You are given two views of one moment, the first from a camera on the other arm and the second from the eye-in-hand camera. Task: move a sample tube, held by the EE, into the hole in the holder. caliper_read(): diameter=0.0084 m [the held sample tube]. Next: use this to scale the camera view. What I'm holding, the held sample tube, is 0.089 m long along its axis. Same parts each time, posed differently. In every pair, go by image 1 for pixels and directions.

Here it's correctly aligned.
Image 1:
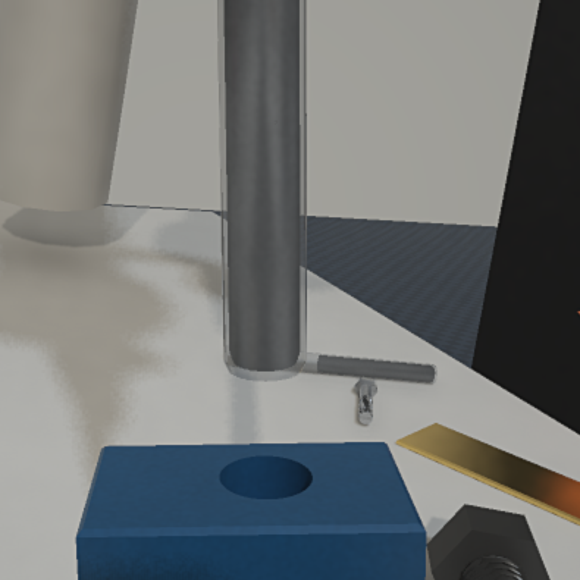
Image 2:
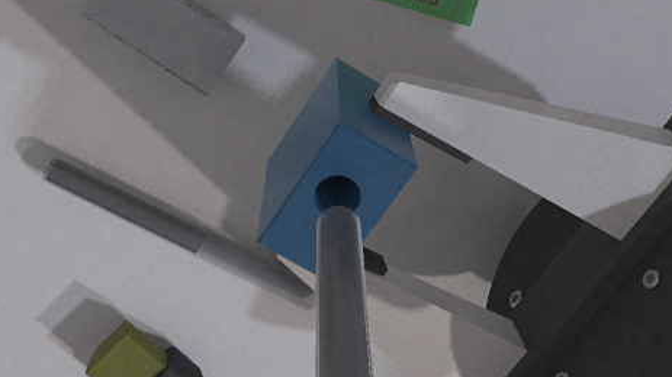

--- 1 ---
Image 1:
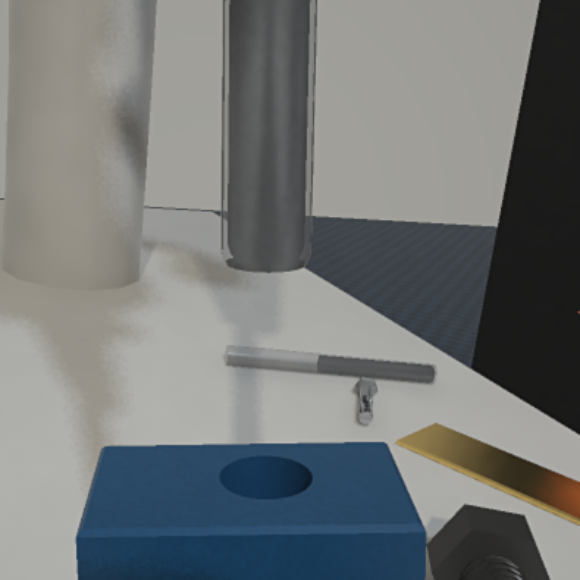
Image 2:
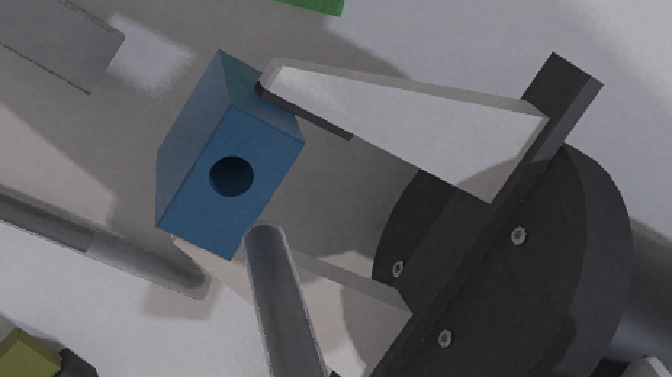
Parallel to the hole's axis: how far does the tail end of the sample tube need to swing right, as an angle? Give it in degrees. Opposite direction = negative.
-1.3
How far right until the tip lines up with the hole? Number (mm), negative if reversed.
-0.2

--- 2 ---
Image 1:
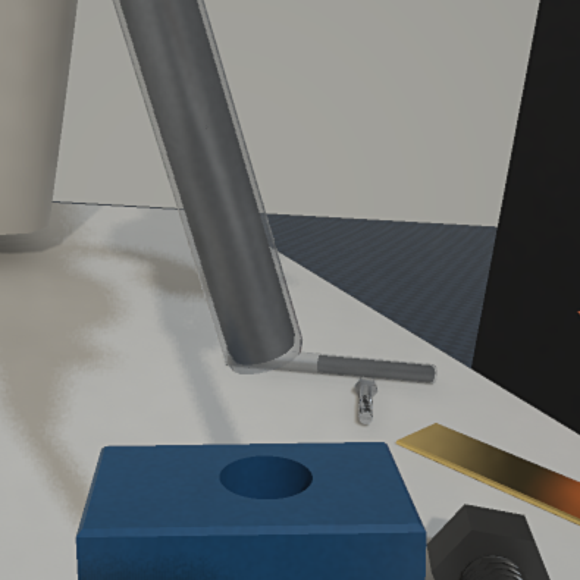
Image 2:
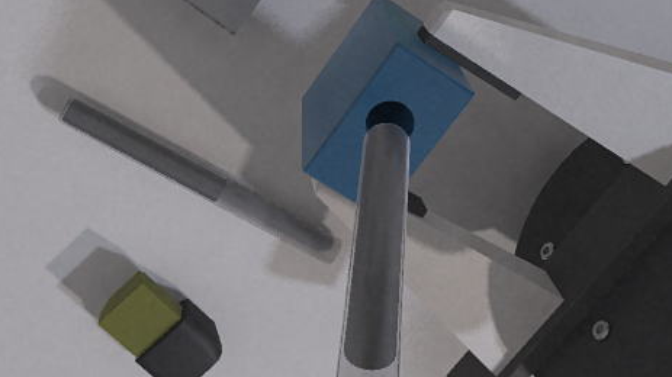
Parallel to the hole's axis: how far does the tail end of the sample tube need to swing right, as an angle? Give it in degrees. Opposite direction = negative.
15.5
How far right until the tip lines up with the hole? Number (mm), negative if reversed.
-0.1
